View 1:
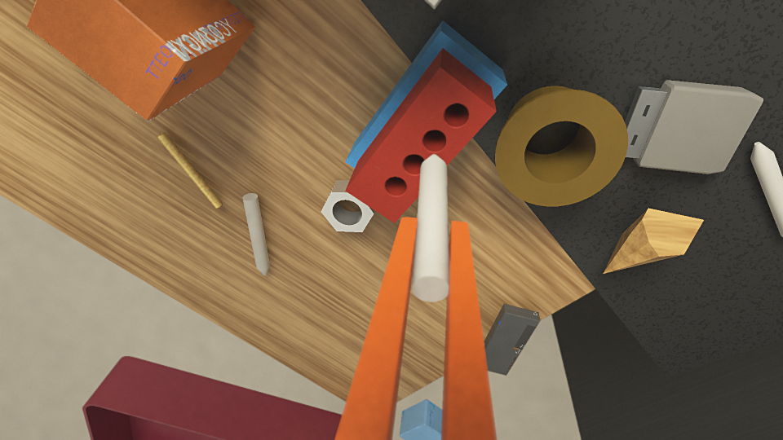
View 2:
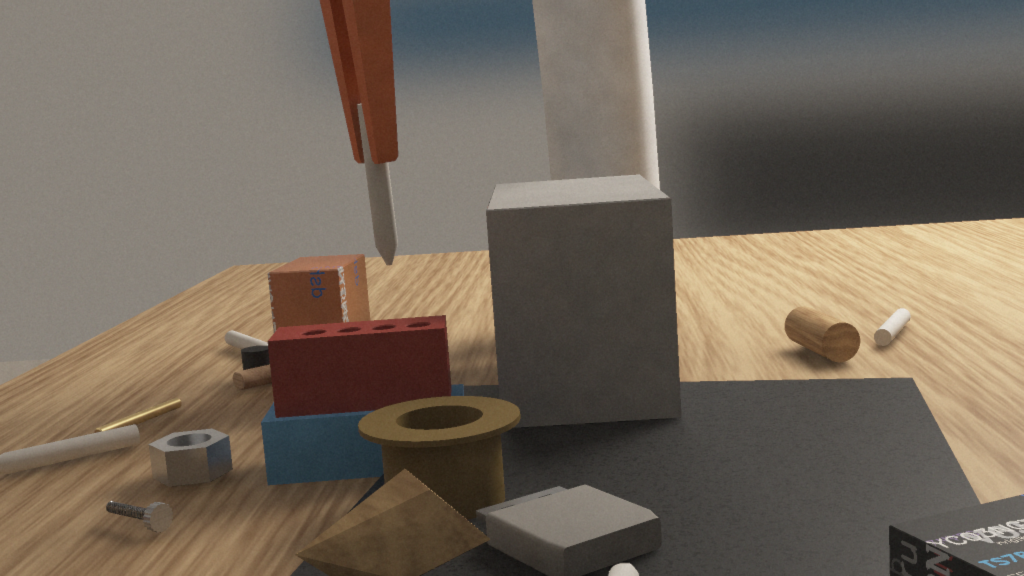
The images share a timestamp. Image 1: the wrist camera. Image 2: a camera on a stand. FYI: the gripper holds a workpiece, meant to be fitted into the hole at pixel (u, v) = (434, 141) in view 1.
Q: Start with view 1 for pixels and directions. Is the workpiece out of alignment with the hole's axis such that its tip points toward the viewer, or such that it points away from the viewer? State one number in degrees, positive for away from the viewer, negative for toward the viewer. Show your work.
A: If it were straight, the workpiece would be seen about 26° from end-on
It's seen about 30° from end-on
Its rear end leans 30 - 26 = 4° away from the viewer, so its tip points toward the viewer
=> -4

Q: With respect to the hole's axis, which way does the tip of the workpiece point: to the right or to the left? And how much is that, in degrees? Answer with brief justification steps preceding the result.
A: Tip at (434, 157)
50 mm back along its center line: (431, 260)
If it were straight, that would be at (424, 249)
The difference has a component of 8.4 px to the right
At about 4.17 px/mm, that's 8.4 / 4.17 = 2.0 mm
Its rear end leans asin(2.0 / 50) = 2° that way, so its tip points to the left
=> left, 2 deg

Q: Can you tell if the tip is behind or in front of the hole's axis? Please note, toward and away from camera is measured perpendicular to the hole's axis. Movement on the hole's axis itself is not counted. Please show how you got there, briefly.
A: View 1: tip at (434, 157), hole at (434, 141)
View 2: tip at (389, 264), hole at (383, 327)
Let g be the gap along the axis, d the offset away from view 1's camera, and s the offset to the right in view 1
s ≈ 0.4 mm
In view 1 it looks 5.1 mm out along the axis: 0.41 g + 0.91 d = 5.1
In view 2 it looks 22.8 mm out along the axis: 0.98 g - 0.09 d - 0.17 s = 22.8
Solving: g = 22.9 mm, d = -4.7 mm
=> in front
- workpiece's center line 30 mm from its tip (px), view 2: (379, 184)
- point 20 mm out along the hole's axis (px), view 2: (378, 274)
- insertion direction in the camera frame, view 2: [0.07, 0.98, 0.16]
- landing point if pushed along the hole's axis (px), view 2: (394, 325)
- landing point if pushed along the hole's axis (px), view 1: (436, 130)
